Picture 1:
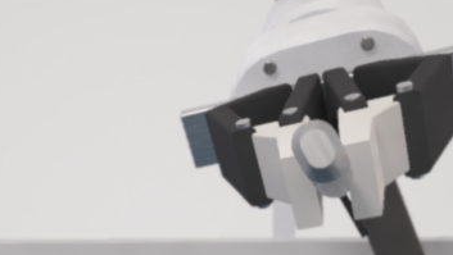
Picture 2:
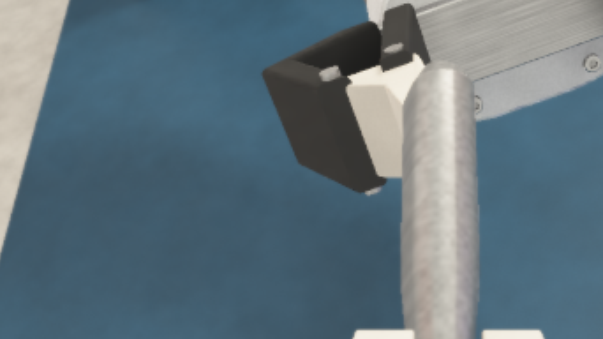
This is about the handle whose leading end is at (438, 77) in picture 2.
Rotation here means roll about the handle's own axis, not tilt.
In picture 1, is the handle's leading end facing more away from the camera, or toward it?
toward
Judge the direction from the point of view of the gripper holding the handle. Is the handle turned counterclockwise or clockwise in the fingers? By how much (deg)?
clockwise, 19°
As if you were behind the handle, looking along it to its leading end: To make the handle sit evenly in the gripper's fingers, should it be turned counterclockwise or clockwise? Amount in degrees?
counterclockwise, 19°
